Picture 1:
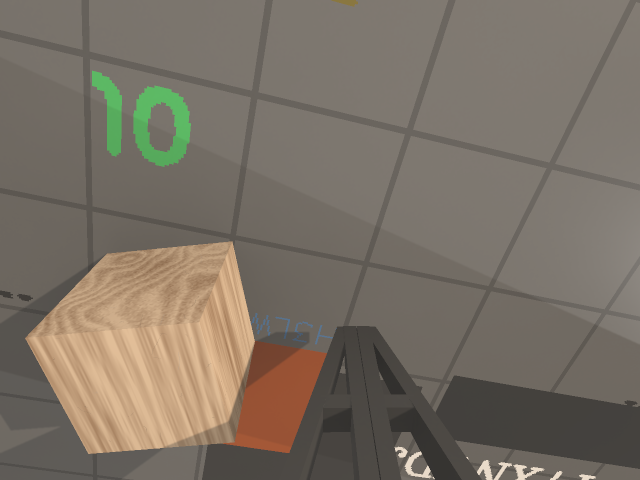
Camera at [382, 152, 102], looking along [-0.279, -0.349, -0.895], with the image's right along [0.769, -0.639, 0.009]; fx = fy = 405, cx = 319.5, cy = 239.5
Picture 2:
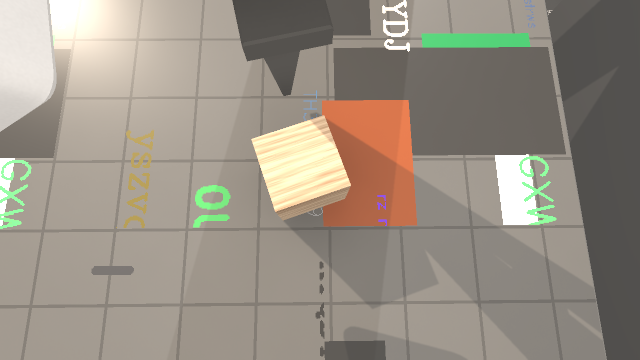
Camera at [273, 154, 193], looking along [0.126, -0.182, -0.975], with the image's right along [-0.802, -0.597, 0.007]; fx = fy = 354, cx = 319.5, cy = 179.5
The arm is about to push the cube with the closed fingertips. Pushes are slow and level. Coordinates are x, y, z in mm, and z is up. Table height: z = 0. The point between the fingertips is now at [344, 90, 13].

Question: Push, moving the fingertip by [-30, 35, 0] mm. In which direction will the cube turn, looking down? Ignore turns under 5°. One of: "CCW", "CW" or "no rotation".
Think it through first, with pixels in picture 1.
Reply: The push goes from [355, 332] to [187, 311].
In picture 1, it goes mostly left.
The center of mass is at [165, 340]. Projected to the push's height, it's at [171, 328].
The push's line passes above the center of mass.
Pushing left, above the center of mass, turns it counterclockwise.
Answer: CCW
